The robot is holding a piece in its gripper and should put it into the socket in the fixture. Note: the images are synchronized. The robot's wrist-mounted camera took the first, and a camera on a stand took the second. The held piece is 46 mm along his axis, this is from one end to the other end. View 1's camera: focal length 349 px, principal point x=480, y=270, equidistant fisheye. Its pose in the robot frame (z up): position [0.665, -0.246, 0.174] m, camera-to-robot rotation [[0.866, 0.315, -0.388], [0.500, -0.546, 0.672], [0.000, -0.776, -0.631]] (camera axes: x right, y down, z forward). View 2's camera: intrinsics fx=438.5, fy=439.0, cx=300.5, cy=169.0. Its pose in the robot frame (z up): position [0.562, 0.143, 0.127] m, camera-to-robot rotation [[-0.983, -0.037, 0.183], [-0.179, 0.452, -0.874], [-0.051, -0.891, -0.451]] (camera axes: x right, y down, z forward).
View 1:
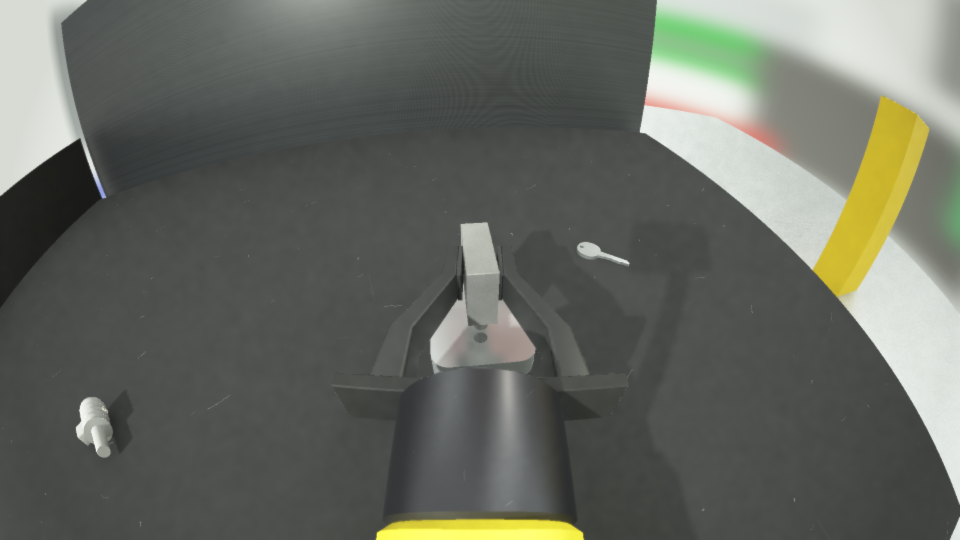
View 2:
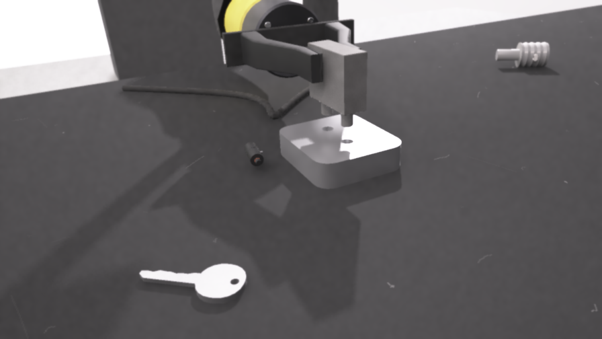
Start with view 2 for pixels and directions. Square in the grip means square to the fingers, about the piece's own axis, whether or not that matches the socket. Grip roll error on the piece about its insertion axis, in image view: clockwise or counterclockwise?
counterclockwise

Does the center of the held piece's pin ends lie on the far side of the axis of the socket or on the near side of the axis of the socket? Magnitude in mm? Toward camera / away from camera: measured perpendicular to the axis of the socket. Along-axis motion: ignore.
0 mm

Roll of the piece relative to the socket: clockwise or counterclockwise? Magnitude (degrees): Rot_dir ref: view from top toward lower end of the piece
0.0 deg

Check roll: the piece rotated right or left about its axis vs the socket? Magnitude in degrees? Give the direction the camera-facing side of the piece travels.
0.0 deg
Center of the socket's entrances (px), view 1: x=478, y=321
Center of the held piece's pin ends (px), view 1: x=478, y=309
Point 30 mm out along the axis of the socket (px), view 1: x=478, y=284
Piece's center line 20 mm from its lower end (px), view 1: x=478, y=284
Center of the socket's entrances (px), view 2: x=337, y=134
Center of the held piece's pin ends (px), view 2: x=336, y=119
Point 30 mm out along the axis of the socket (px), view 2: x=336, y=90
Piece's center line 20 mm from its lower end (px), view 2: x=336, y=89
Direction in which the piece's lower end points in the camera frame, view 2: [0.05, 0.89, 0.45]
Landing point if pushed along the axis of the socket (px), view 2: x=336, y=134
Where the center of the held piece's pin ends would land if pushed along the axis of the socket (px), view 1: x=478, y=321

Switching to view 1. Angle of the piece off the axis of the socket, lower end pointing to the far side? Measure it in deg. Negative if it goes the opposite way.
-0.2
